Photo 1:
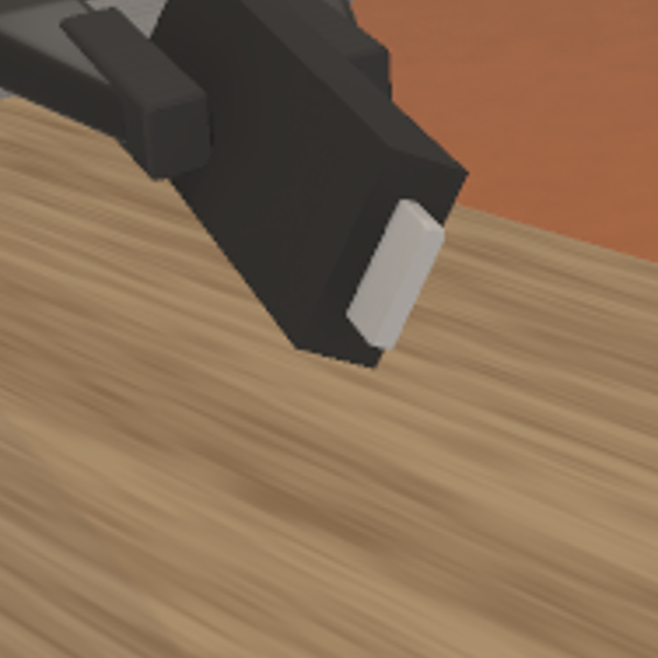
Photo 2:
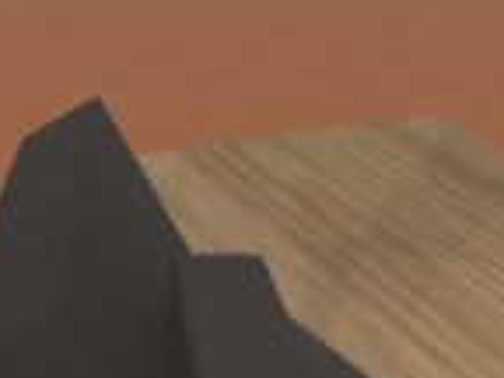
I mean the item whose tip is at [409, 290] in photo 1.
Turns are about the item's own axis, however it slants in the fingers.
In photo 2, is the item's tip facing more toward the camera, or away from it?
Away

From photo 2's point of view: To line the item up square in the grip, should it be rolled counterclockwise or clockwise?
Clockwise

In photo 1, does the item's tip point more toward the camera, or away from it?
Toward

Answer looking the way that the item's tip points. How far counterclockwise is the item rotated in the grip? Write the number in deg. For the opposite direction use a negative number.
30

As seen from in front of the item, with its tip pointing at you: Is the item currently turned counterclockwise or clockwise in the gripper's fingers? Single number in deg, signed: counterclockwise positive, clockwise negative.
-30
